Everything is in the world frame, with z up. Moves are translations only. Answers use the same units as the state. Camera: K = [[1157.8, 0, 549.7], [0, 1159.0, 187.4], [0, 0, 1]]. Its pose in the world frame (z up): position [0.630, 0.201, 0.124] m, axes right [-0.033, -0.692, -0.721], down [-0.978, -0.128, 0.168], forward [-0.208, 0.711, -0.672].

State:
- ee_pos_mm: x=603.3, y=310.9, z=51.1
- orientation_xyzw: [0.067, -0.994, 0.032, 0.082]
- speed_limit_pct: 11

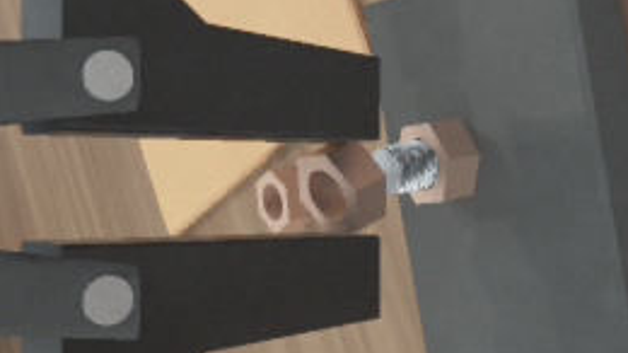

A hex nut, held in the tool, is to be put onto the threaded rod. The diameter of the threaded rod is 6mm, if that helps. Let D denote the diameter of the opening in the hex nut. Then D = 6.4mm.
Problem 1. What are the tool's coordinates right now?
x=603.3, y=310.9, z=51.1
